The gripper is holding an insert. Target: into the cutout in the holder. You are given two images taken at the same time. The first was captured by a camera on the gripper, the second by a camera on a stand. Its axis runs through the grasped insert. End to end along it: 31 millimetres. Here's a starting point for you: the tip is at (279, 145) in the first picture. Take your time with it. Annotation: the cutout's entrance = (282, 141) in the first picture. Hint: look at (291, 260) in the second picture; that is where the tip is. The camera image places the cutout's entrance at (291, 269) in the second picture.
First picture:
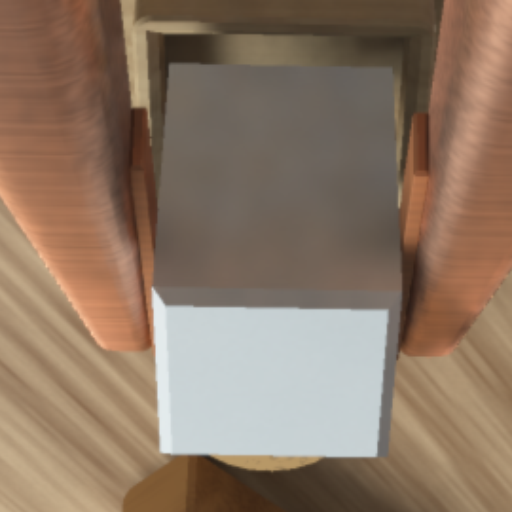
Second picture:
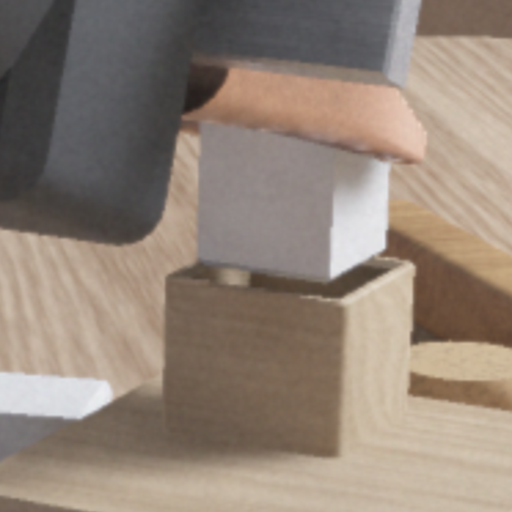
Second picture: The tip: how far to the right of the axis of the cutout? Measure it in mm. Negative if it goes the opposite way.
0.0

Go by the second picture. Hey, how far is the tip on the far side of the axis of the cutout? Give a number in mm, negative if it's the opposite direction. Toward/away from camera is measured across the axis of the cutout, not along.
-0.7

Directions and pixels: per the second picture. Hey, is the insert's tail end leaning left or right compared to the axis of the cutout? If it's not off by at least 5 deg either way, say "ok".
ok

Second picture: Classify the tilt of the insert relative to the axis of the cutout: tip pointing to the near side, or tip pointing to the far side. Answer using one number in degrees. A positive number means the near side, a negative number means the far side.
0

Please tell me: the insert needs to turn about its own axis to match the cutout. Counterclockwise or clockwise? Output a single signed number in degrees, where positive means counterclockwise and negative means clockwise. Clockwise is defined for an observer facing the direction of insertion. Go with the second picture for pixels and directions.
0
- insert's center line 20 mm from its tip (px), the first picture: (277, 294)
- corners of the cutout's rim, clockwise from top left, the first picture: (157, 39), (410, 44), (395, 234), (165, 229)
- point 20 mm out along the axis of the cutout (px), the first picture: (279, 289)
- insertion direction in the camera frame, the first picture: [0.01, -0.77, 0.64]
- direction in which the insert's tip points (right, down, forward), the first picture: [0.01, -0.77, 0.64]
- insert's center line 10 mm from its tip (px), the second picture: (294, 190)
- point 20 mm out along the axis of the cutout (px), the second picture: (296, 127)
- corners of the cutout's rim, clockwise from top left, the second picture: (182, 275), (250, 242), (397, 262), (335, 297)
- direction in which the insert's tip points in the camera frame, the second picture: [-0.05, 0.95, 0.32]
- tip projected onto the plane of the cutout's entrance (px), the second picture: (291, 270)
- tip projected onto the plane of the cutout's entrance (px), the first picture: (279, 136)
